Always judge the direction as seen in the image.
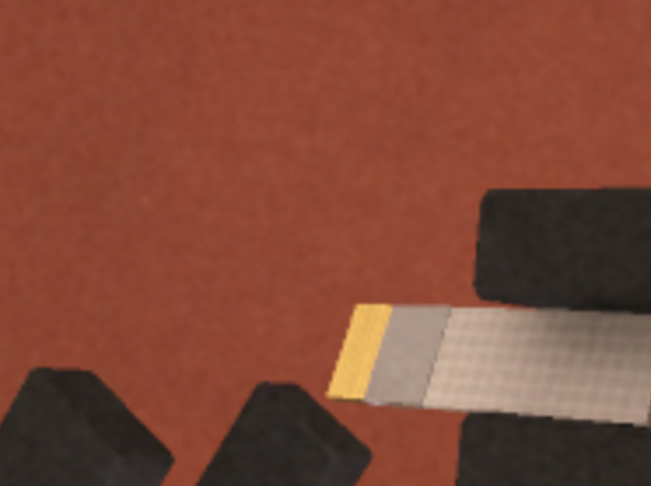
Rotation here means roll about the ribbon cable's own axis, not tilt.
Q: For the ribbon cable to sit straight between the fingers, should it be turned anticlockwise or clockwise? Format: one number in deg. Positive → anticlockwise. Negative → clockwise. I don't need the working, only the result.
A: +20
